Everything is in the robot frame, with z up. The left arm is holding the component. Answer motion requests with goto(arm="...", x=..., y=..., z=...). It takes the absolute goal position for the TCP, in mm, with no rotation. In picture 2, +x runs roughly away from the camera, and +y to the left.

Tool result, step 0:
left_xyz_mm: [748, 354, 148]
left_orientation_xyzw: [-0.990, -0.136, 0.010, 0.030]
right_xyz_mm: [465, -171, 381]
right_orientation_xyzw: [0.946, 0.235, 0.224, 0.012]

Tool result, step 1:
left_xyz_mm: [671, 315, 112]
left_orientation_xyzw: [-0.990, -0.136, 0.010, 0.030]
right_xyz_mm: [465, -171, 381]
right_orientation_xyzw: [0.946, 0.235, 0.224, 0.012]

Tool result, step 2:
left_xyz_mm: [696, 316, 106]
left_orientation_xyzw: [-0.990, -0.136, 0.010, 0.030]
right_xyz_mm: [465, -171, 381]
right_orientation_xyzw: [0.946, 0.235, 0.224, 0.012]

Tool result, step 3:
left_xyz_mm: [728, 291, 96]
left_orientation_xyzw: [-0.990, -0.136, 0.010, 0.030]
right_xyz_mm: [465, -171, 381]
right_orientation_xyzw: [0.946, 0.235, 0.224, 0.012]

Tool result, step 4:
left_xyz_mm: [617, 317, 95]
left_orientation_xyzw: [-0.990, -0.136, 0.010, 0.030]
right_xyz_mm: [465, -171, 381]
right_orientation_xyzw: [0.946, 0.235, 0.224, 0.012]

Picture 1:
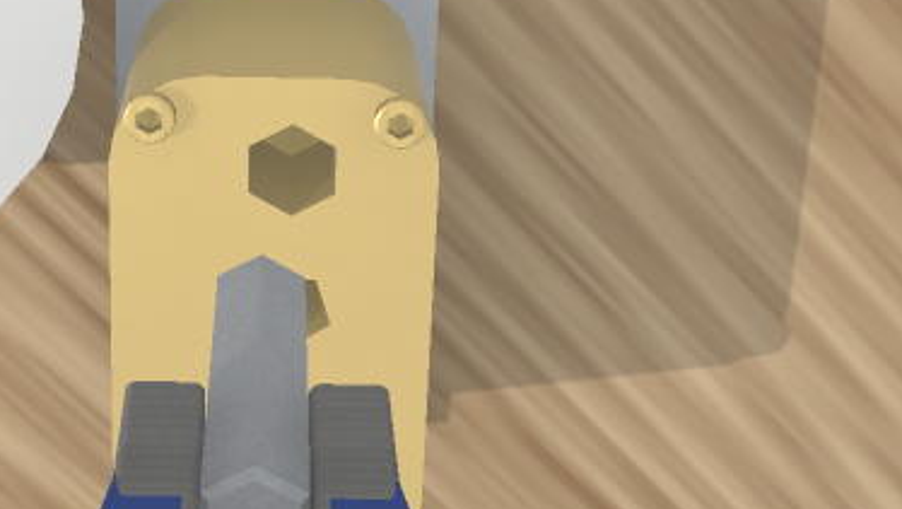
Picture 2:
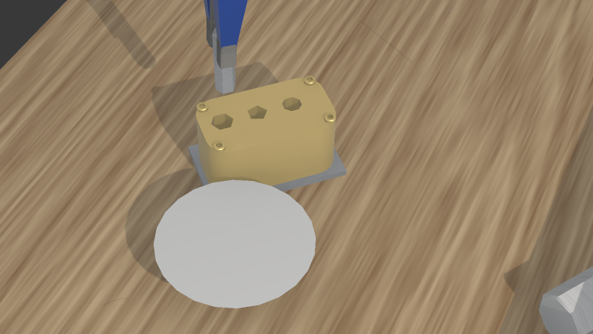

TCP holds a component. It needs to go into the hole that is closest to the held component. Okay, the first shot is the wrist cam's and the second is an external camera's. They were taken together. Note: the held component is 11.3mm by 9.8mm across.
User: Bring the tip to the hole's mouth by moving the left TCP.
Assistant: goto(arm="left", x=620, y=320, z=66)
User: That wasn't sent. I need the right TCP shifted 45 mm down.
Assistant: goto(arm="right", x=465, y=-171, z=336)
